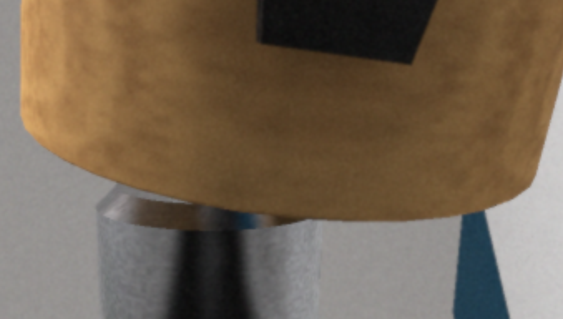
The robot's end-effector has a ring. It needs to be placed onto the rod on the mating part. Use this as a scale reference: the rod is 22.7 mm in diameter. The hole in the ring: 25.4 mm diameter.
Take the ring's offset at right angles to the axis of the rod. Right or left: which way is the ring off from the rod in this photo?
It's off to the right.
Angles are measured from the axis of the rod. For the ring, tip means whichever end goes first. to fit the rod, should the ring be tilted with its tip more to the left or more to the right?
right
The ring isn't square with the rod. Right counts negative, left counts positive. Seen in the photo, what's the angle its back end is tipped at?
-6°
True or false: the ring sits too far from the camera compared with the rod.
False
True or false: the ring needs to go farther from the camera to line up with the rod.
True
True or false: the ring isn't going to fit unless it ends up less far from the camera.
False
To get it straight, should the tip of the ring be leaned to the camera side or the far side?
Lean it 8° to the camera side.
